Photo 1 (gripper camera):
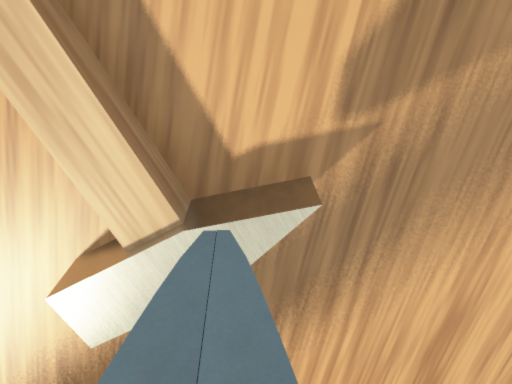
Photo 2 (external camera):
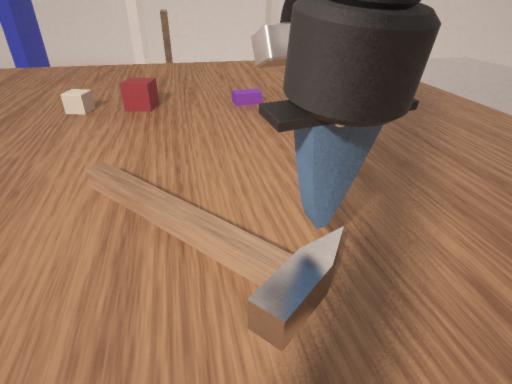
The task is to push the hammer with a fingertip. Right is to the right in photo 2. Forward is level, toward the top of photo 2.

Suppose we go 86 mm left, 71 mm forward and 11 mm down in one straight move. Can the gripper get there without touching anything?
Yes.
